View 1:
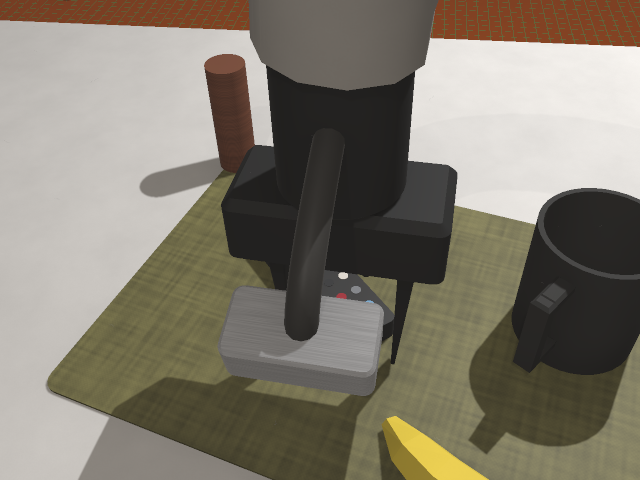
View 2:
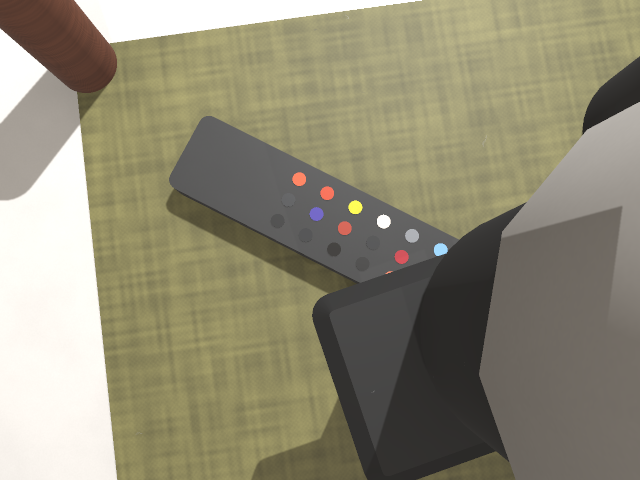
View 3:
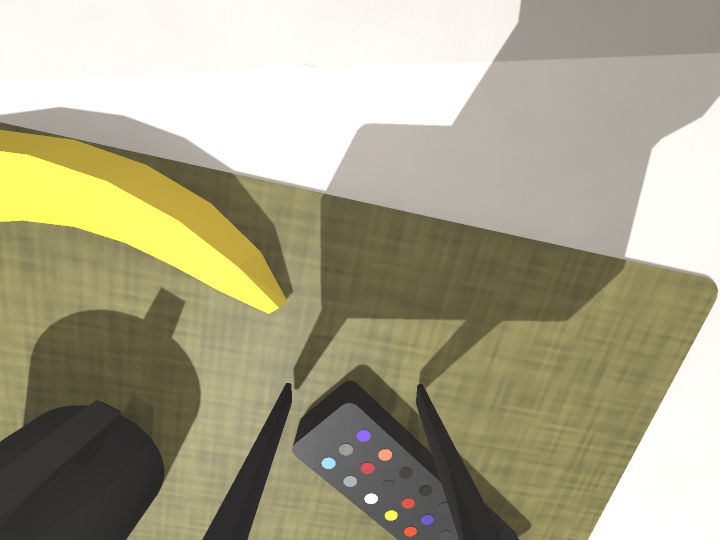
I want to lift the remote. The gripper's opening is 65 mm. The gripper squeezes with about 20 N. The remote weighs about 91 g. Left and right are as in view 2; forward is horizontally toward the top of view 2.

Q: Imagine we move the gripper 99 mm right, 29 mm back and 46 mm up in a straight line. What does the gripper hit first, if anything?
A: Nothing
